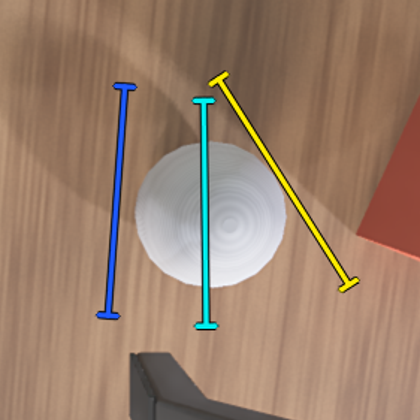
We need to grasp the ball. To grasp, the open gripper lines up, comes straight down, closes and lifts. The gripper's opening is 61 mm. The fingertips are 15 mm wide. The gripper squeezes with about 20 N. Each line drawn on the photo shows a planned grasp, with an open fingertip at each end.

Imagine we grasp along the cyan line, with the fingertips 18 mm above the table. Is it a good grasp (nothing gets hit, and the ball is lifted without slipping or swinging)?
Yes.
